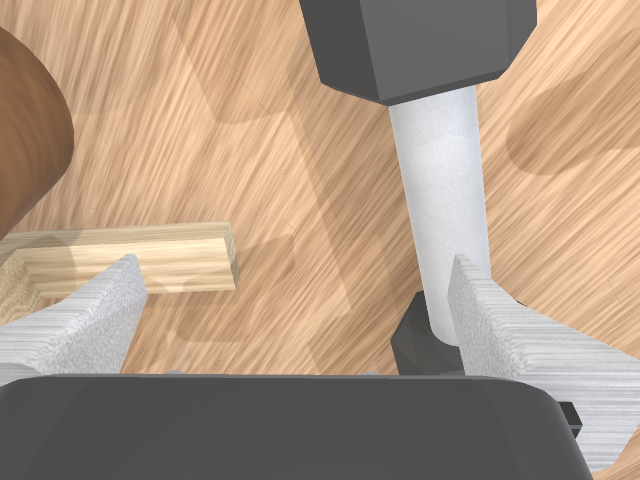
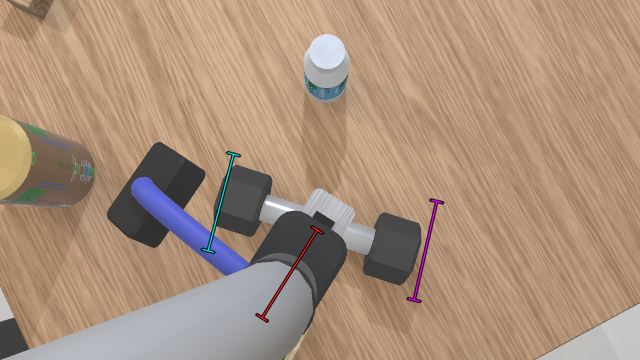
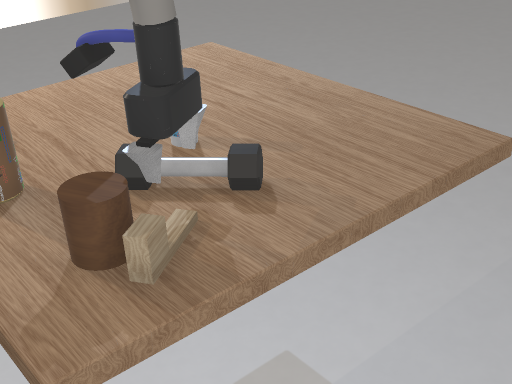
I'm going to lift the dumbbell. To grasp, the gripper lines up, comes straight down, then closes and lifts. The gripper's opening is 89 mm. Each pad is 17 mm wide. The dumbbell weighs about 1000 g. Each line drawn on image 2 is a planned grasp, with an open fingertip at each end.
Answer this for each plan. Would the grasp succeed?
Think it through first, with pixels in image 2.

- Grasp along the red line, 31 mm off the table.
Open fingertips: (262, 317) and (317, 230)
Way in: a finger hits the dumbbell at (312, 224).
Answer: No.
